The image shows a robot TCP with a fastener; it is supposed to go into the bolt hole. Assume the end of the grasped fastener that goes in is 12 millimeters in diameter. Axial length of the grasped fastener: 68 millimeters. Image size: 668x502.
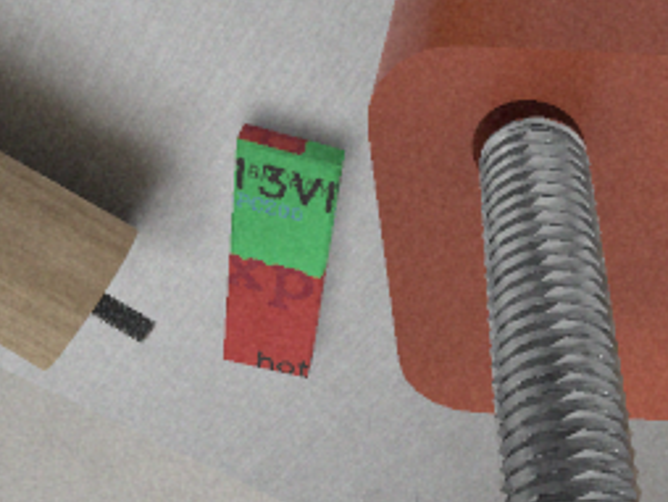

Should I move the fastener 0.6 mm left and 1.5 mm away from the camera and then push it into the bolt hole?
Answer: Not yet. Tilt the fastener's back end 7° left and 5° towards the camera, pivoting on its tip. Then make that move, and slide it straight in.

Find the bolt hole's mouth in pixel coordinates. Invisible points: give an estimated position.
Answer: [528, 150]

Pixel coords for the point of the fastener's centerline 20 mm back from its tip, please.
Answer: [548, 300]

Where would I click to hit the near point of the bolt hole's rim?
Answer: [531, 99]

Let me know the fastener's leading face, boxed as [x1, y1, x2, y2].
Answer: [480, 115, 586, 199]

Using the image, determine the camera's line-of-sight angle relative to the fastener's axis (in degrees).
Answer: 41

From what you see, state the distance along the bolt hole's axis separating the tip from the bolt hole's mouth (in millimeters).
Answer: 3.6

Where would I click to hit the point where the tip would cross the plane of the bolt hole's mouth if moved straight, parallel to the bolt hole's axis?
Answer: [534, 139]
